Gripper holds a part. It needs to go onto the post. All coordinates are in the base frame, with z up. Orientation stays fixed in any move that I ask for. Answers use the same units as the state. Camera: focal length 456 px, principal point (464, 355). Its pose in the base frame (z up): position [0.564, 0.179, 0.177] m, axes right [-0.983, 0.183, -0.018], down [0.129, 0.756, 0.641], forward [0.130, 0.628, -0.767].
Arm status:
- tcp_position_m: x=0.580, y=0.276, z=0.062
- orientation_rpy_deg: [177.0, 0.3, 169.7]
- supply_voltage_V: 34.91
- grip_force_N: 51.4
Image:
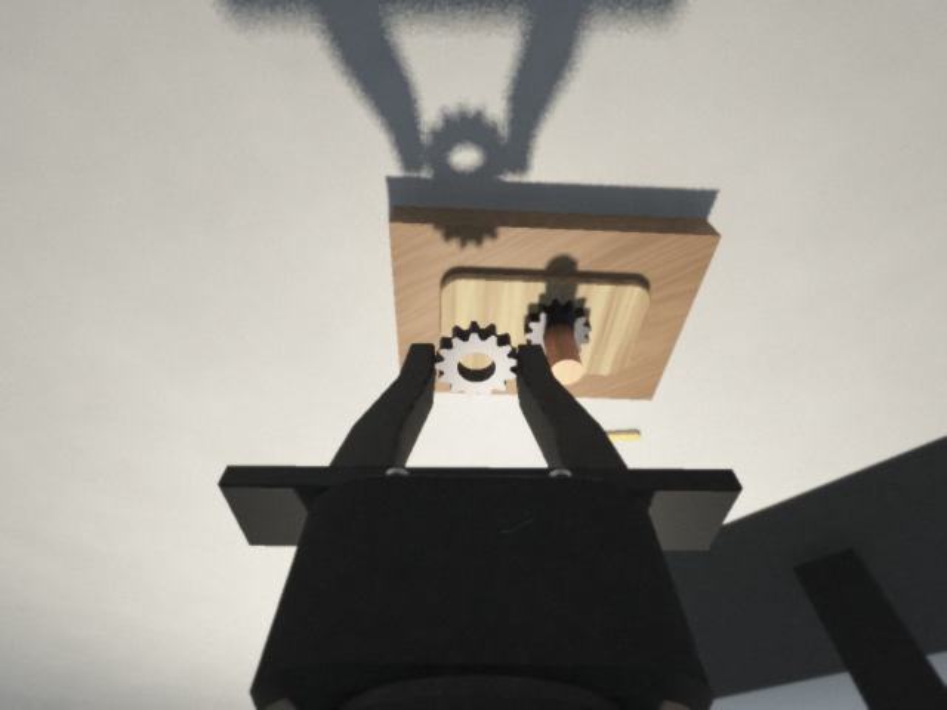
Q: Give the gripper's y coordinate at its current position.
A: 0.276
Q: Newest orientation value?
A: [177.0, 0.3, 169.7]
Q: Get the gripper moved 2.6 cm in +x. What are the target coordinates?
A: x=0.606, y=0.276, z=0.062
